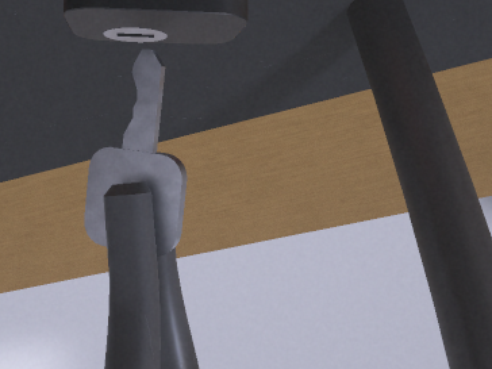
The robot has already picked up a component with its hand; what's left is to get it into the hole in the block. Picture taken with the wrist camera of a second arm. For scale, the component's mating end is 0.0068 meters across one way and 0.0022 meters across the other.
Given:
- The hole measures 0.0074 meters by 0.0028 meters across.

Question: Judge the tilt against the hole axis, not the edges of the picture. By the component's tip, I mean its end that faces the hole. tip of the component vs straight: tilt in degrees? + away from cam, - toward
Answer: -7°

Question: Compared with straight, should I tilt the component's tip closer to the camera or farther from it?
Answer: Farther from the camera.

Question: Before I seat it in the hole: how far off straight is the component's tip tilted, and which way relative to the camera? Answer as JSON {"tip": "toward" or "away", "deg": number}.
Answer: {"tip": "toward", "deg": 7}

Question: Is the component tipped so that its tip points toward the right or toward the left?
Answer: Its tip points toward the right.

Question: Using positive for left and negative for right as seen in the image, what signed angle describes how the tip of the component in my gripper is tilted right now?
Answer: -5°

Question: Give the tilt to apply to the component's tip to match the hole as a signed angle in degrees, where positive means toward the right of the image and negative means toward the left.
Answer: -5°

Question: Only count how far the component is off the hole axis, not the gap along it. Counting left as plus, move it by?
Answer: 3 mm

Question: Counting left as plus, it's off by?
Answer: -3 mm
